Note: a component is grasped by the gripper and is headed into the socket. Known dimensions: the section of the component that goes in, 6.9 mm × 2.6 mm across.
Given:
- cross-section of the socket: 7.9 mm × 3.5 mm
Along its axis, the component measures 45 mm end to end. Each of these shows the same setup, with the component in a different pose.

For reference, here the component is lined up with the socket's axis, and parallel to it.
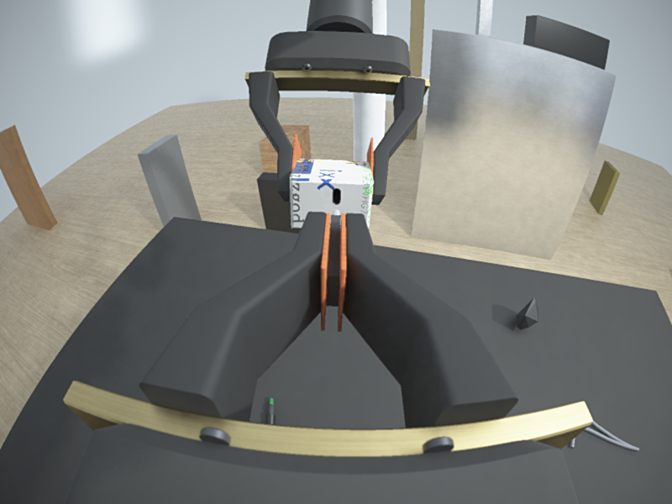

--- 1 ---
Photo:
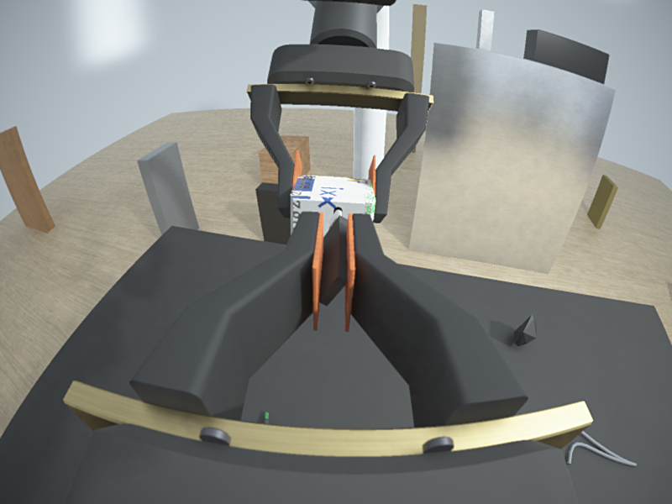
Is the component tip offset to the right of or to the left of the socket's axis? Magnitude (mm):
Left, 0.9 mm

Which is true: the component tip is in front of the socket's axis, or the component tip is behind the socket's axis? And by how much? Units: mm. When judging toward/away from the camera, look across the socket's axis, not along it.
In front, 5.9 mm

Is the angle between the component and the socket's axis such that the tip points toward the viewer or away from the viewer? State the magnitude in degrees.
Toward, 2°

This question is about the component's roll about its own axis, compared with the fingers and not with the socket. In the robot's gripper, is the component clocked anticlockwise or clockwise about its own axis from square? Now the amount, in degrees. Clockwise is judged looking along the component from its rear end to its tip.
Clockwise, 30°
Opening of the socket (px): x=337, y=215
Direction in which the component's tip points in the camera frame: [0.02, -0.55, 0.83]

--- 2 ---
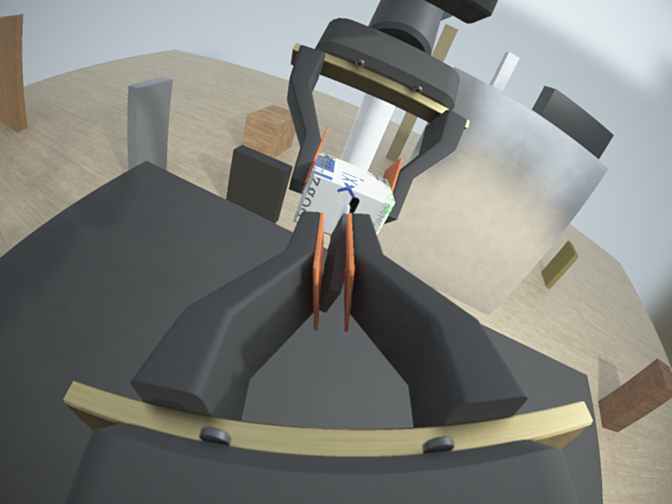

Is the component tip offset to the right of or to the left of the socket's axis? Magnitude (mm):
Left, 3.5 mm

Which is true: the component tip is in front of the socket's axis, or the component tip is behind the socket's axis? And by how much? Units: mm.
In front, 2.6 mm

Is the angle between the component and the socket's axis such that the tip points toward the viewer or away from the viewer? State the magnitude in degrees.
Toward, 10°

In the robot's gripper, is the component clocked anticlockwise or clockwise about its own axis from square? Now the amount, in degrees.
Clockwise, 22°
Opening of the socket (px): x=353, y=205
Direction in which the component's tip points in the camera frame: [0.12, -0.67, 0.73]

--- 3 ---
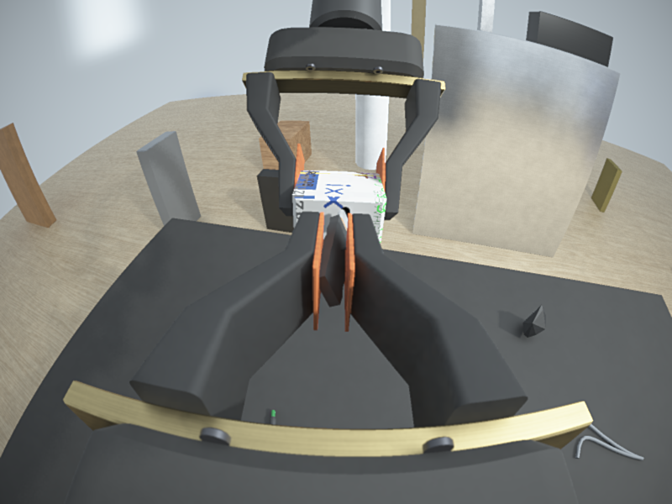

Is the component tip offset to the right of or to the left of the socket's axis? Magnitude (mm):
Left, 0.7 mm

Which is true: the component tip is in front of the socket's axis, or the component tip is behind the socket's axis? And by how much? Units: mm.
In front, 1.2 mm

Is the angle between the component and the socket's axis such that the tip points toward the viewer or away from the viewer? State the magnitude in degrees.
Away, 1°

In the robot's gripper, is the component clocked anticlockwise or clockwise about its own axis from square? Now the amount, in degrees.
Anticlockwise, 24°
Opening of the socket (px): x=345, y=215
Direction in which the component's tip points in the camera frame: [0.12, -0.56, 0.82]

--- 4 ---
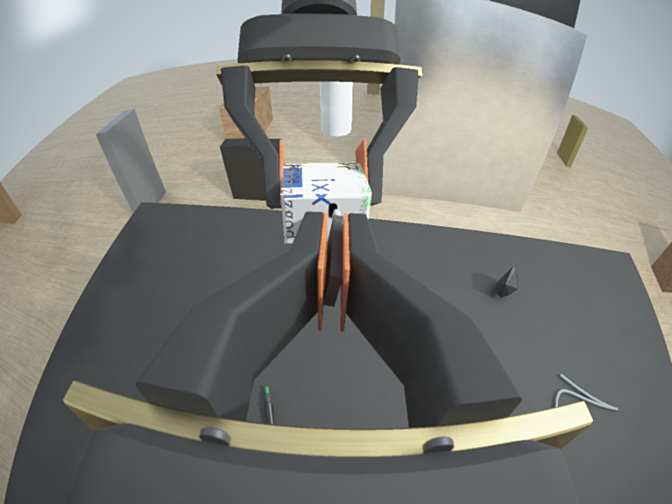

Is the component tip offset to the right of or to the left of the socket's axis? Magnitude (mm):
Right, 0.7 mm

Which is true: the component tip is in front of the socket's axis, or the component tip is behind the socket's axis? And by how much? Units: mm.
In front, 2.7 mm

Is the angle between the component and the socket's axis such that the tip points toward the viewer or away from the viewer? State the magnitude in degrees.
Away, 9°

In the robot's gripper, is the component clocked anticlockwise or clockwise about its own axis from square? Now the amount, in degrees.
Clockwise, 10°
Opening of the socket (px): x=332, y=211
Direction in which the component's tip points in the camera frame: [0.02, -0.55, 0.83]
